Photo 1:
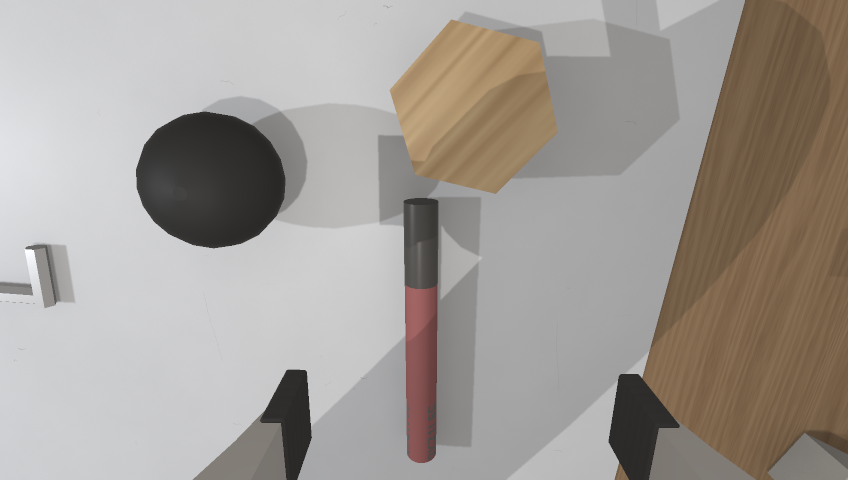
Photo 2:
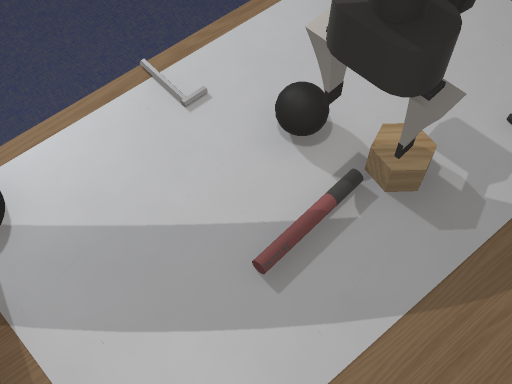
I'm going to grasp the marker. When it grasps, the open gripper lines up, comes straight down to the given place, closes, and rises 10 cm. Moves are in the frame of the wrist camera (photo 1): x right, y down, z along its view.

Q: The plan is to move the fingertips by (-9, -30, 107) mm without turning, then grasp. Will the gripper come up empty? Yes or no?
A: No

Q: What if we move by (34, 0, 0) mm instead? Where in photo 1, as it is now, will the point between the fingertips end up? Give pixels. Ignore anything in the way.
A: (605, 406)

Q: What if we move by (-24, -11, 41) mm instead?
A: (376, 326)
